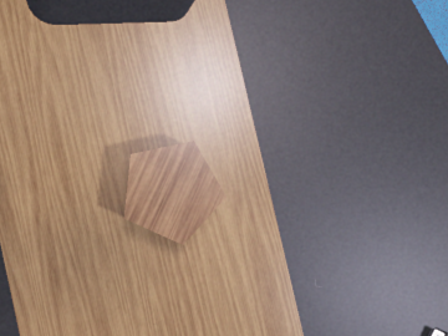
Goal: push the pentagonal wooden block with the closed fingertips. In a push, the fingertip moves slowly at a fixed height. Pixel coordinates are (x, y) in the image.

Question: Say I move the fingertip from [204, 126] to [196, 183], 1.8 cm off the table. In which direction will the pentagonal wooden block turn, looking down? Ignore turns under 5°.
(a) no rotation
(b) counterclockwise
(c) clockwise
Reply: c
